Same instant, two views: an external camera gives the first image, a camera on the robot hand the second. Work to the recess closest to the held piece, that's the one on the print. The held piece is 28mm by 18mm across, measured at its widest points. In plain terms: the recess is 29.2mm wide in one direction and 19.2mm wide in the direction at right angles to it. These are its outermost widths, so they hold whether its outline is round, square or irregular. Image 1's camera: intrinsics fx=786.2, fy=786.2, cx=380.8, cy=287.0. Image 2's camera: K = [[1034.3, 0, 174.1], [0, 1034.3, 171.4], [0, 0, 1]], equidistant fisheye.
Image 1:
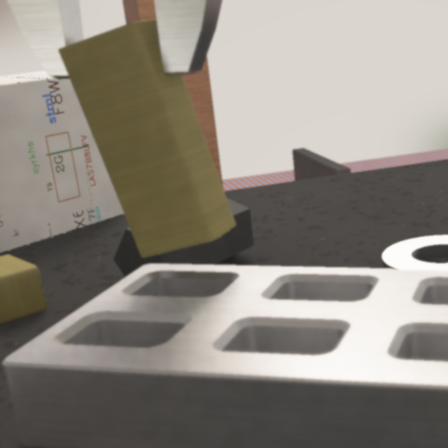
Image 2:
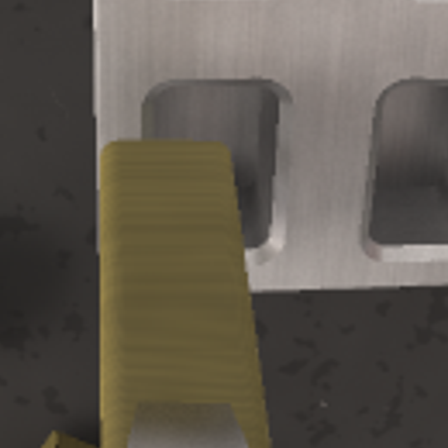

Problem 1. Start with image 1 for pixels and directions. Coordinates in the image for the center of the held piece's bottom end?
x=189, y=241

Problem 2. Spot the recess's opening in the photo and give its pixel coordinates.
x=181, y=283

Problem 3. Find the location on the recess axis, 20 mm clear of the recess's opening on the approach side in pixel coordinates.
x=172, y=221

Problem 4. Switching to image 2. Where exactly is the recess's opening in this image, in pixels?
x=215, y=177

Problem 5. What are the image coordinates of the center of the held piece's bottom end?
x=162, y=213

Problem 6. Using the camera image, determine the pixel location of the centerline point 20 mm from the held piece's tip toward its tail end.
x=168, y=319

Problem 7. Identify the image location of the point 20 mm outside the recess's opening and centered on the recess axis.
x=228, y=246

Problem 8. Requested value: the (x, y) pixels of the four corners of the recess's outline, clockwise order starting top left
x=154, y=91, x=282, y=90, x=271, y=255, x=153, y=258

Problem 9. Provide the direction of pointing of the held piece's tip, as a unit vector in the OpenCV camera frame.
[-0.05, -0.67, 0.74]

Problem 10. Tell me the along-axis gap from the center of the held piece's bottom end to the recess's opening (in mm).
11.1

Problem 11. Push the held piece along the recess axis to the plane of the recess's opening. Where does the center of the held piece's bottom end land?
x=158, y=176

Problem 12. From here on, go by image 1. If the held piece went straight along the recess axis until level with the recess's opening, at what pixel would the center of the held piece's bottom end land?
x=194, y=273

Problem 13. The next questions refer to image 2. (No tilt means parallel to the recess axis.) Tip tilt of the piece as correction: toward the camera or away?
As correction, the tip should be tilted 14° away from the camera.

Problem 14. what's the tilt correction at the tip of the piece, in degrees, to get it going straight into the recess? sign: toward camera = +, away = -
-14°

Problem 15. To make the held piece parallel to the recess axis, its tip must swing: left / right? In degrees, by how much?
2° left

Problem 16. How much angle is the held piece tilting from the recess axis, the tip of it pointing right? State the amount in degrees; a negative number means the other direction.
+2

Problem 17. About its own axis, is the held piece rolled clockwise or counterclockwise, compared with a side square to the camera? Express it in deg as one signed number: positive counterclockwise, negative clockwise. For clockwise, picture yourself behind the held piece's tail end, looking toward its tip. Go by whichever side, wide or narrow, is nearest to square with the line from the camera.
-5

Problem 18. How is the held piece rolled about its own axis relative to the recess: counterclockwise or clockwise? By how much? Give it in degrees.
1° clockwise

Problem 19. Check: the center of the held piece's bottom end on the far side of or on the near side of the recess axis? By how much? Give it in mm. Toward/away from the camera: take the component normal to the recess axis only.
1.5 mm to the near side
